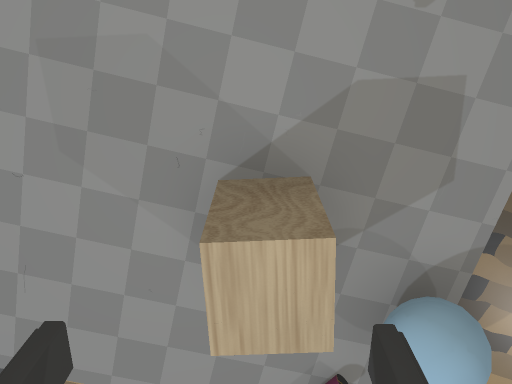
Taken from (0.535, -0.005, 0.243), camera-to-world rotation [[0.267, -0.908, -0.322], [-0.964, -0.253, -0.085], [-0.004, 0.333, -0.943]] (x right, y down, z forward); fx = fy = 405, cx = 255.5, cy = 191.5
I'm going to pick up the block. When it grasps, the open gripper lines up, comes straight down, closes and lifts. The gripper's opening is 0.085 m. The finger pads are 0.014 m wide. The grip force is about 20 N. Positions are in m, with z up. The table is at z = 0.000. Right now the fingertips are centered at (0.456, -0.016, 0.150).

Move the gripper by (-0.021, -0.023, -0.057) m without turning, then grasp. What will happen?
The fingers miss it, and close on air.

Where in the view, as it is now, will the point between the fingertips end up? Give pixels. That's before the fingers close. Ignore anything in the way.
(271, 306)

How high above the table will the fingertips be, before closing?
0.093 m

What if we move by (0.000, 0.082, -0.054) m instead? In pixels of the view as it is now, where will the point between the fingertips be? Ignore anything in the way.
(28, 204)

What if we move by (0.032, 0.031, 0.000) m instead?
(131, 218)
